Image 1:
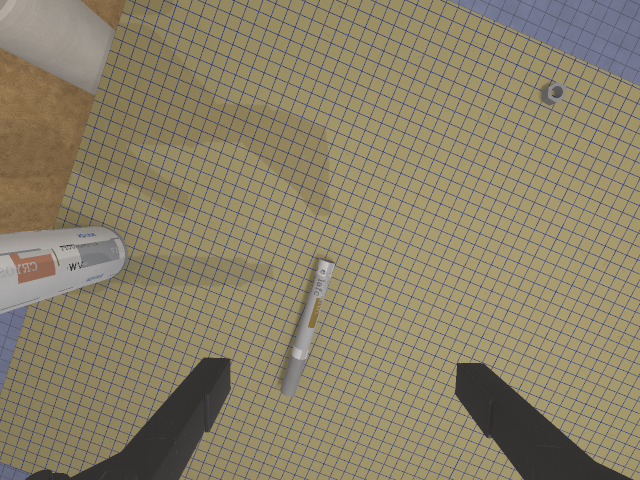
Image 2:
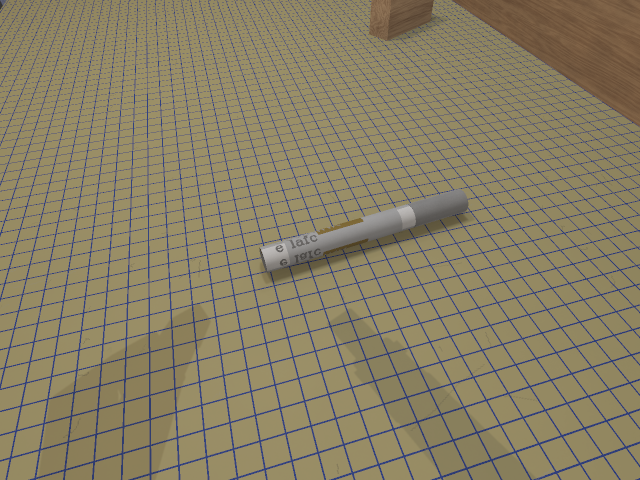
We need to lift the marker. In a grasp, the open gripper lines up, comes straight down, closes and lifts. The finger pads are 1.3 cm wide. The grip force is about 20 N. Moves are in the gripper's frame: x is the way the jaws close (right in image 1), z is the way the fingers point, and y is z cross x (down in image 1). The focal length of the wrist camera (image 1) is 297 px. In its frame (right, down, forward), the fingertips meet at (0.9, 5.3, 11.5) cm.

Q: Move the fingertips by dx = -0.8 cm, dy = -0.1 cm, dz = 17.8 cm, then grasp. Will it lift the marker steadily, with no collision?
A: Yes

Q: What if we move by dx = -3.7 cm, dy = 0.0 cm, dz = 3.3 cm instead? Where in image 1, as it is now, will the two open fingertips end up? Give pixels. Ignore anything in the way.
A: (177, 335) and (352, 339)

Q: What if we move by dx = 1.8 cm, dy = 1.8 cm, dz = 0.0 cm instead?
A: (277, 417) and (499, 422)

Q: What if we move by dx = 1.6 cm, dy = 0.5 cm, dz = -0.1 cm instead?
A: (270, 390) and (497, 394)

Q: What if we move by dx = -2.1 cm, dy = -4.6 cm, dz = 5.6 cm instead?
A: (223, 240) and (378, 243)
